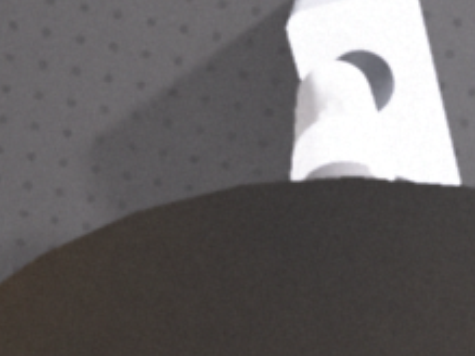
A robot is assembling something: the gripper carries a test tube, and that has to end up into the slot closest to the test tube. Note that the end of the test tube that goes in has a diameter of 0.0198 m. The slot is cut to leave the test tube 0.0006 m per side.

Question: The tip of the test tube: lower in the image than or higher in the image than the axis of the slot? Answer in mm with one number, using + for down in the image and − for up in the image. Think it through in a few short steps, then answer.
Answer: Tip at x=333, y=96, slot at x=359, y=84
Gap along the axis ≈ 21.3 mm
Pushed straight in, it lands at x=334, y=78
Its miss has a component of 5.6 px up in the image
Scale that way ≈ 3.31 px/mm
Offset = 5.6 / 3.31 = 1.7 mm
Answer: -1.7

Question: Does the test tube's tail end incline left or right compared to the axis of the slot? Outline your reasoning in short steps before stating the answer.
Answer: Tip at x=333, y=96
50 mm back along its center line: x=339, y=153
If it were straight, that would be at x=332, y=153
The difference has a component of 6.6 px right
At about 4.62 px/mm, that's 6.6 / 4.62 = 1.4 mm
Its tail end leans asin(1.4 / 50) = 2° that way, so its tip points left
Answer: right

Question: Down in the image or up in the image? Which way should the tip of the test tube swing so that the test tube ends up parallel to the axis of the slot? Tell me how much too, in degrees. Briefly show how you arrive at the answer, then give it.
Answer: Tip at x=333, y=96
50 mm back along its center line: x=339, y=153
If it were straight, that would be at x=332, y=153
The difference has a component of 0.0 px up in the image
At about 4.4 px/mm, that's 0.0 / 4.4 = 0.0 mm
Its tail end leans asin(0.0 / 50) = 0° that way
Answer: 0°

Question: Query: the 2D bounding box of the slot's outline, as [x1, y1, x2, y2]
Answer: [324, 49, 395, 118]

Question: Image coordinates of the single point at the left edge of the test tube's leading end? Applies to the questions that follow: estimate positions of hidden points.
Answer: x=301, y=97

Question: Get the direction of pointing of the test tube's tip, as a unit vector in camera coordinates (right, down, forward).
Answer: [-0.04, -0.30, 0.95]

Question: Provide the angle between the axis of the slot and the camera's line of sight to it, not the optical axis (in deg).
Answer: 13

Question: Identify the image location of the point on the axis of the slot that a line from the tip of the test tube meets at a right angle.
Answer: x=361, y=102
